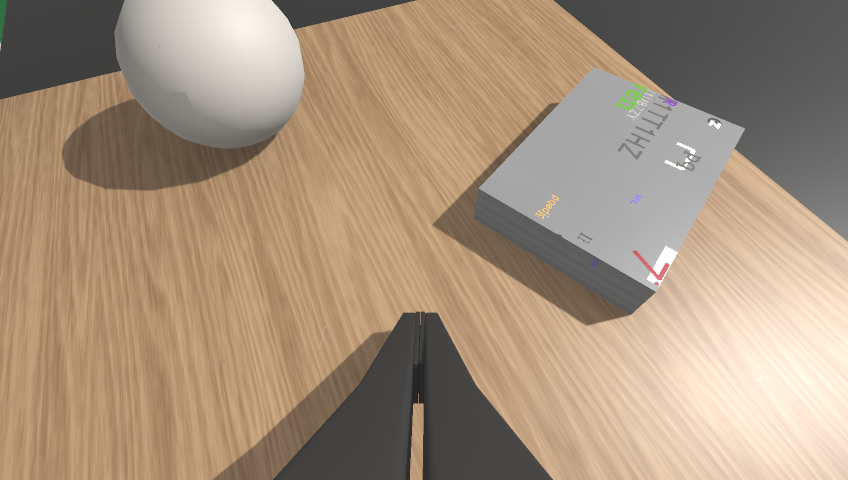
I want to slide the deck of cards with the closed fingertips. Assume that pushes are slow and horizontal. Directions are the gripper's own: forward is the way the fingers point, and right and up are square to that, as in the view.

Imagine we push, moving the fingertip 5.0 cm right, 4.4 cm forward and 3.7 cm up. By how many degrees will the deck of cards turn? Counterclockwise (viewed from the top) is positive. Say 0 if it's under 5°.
-8
